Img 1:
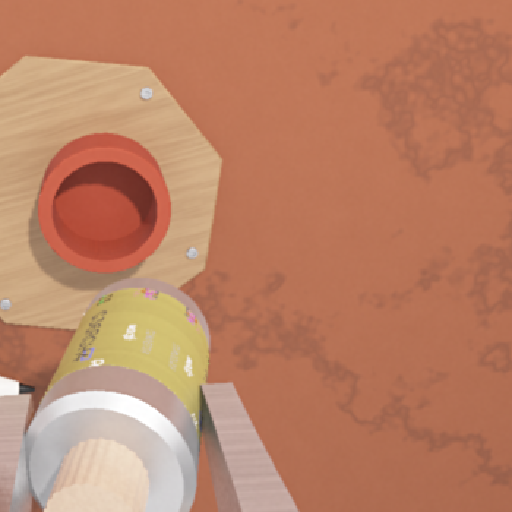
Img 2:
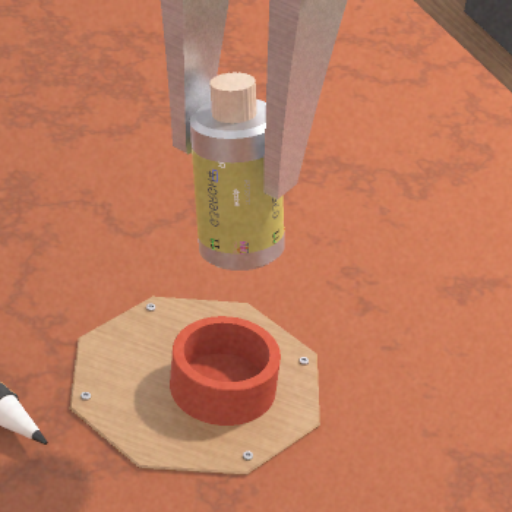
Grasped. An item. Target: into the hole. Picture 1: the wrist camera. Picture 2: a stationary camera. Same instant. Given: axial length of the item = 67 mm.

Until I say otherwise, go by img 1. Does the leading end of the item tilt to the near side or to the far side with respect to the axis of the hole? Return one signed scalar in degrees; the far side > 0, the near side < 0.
+4.0
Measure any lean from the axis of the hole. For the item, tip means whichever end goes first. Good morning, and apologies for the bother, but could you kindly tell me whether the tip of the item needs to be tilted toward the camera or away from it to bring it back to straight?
Toward
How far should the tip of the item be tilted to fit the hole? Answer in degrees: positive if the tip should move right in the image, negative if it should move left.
-11.6°
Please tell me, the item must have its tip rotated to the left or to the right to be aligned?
To the left.
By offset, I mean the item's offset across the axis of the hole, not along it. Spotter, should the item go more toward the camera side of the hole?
Yes
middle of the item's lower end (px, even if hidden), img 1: (145, 334)
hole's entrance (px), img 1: (104, 212)
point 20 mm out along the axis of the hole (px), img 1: (106, 235)
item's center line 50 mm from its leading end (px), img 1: (110, 459)
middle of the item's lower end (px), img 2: (242, 251)
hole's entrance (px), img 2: (226, 351)
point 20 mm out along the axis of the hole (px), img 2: (230, 314)
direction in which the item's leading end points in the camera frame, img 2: [0.04, 0.83, 0.55]
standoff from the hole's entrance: 62.5 mm
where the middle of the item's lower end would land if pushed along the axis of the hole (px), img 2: (228, 373)
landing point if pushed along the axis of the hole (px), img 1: (130, 238)
